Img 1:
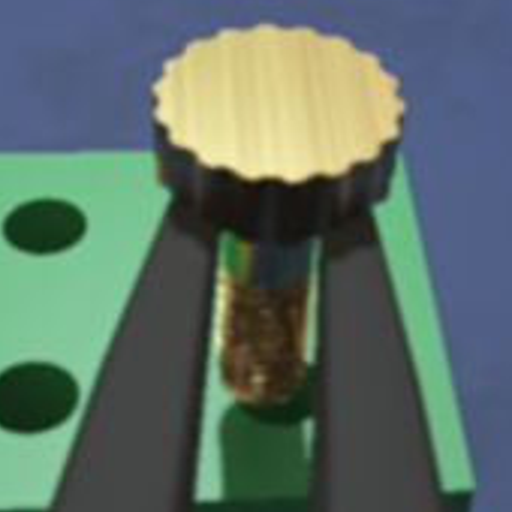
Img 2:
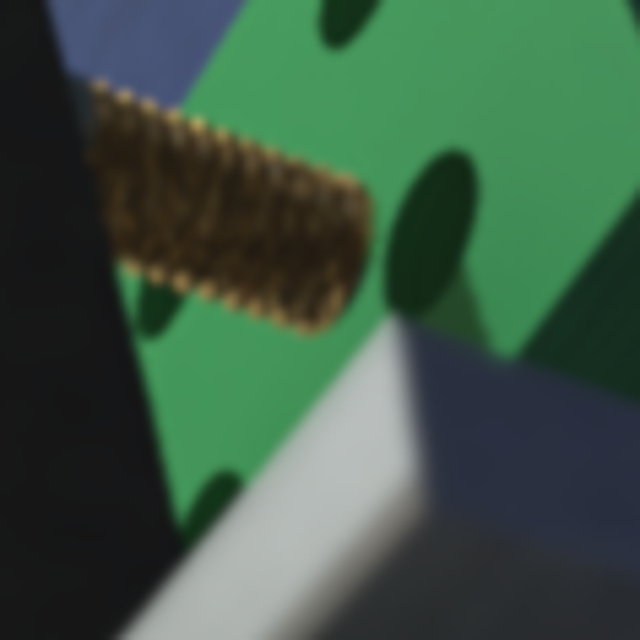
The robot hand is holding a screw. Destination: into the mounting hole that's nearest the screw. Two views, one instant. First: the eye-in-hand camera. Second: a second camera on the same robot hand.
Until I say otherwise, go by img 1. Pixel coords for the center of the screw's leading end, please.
(260, 373)
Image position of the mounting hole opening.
(280, 389)
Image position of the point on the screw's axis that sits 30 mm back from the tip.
(274, 171)
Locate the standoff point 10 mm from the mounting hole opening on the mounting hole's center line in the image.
(285, 329)
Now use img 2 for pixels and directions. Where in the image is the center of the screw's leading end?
(337, 259)
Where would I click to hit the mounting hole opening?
(429, 234)
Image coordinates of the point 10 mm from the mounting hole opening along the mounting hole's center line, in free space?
(282, 179)
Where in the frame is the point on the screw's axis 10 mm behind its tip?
(187, 204)
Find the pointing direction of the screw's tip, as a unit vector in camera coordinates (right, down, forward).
[0.90, 0.35, 0.26]
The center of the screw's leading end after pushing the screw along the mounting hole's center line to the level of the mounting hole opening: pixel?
(412, 286)
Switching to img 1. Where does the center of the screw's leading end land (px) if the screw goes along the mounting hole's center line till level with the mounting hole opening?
(259, 402)
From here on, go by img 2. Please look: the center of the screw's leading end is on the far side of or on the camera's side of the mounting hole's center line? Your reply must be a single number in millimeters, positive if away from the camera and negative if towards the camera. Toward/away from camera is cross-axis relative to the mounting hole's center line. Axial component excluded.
0
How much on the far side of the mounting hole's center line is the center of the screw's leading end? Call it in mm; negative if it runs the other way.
0
